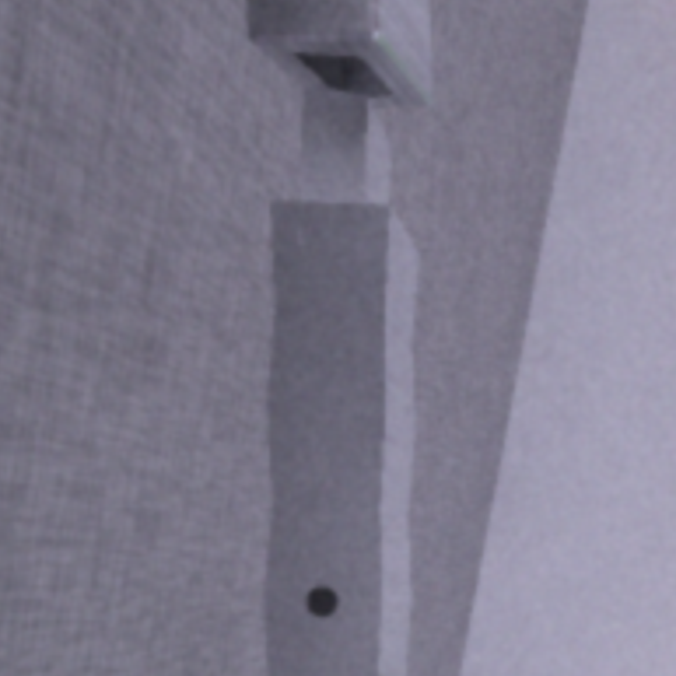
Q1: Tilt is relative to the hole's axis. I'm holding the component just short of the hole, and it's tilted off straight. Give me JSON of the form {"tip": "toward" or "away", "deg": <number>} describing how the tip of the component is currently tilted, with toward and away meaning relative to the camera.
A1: {"tip": "away", "deg": 5}
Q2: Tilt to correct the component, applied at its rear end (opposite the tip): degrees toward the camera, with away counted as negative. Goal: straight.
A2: -5°
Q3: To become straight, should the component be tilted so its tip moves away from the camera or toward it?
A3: It should be tilted so its tip moves toward the camera.
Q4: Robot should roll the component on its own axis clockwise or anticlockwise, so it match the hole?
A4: anticlockwise
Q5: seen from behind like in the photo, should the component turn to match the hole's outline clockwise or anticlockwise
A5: anticlockwise
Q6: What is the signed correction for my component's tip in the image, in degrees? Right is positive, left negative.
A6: -4°
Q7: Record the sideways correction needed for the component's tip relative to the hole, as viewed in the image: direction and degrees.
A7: Left, 4°
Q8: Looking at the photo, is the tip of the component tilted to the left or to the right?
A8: To the right.
